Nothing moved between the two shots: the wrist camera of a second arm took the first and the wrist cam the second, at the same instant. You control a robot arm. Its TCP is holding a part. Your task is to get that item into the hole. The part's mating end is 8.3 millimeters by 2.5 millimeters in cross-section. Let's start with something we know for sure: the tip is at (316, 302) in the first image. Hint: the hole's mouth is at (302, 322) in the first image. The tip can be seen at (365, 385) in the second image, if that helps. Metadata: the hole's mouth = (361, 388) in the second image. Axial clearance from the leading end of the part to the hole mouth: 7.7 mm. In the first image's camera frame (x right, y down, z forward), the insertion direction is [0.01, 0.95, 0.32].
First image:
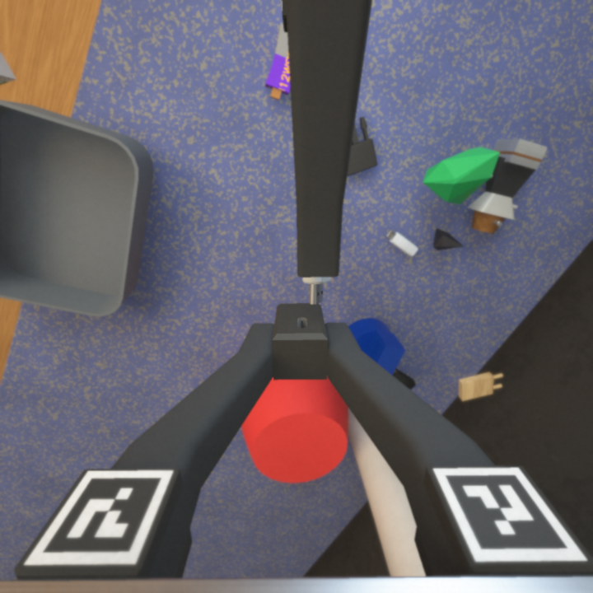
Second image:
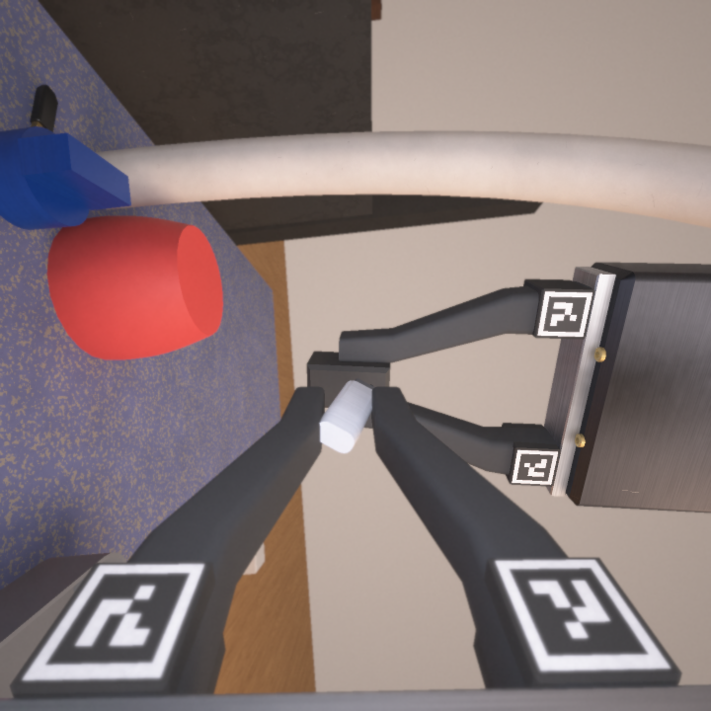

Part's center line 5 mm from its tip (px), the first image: (316, 287)
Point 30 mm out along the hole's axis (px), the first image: (301, 234)
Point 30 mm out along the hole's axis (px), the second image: (353, 430)
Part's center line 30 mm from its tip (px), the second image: (340, 426)
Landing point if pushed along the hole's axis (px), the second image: (366, 376)
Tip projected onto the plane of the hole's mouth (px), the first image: (316, 324)
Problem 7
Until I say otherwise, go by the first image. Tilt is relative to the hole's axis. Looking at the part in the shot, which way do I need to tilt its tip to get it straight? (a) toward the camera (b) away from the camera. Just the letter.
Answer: b
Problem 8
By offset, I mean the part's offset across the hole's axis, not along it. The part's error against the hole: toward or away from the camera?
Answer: Toward
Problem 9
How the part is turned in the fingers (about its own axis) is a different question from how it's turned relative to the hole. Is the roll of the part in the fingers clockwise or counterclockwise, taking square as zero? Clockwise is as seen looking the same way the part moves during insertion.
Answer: Clockwise
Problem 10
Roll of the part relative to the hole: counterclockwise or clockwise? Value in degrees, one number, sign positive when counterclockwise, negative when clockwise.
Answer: -24
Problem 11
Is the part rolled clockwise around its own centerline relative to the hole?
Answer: Yes
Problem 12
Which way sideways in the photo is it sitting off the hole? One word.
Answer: right
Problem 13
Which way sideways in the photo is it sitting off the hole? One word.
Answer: right
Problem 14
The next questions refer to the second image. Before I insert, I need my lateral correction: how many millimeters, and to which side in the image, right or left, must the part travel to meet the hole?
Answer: 1.1 mm, left
